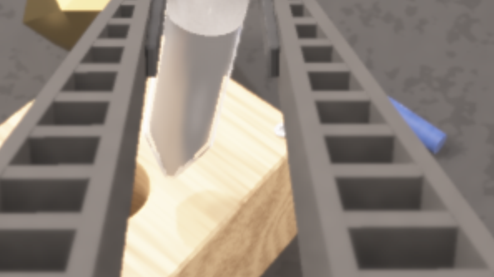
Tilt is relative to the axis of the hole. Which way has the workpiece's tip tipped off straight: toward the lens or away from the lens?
Toward the lens, by 3°.

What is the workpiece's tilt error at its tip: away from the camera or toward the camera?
The tip is off by 3° toward the camera.

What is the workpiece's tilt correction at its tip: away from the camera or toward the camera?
The tip needs 3° away from the camera.

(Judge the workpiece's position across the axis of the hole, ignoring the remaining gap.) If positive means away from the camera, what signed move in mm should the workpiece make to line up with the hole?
+6.2 mm

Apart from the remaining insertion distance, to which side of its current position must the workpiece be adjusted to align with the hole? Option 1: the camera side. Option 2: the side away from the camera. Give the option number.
2

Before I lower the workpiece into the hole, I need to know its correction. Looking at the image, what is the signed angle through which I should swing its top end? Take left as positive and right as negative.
10°

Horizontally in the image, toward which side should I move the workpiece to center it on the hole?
The left.

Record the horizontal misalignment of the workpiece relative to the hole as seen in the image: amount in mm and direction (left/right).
15.3 mm right
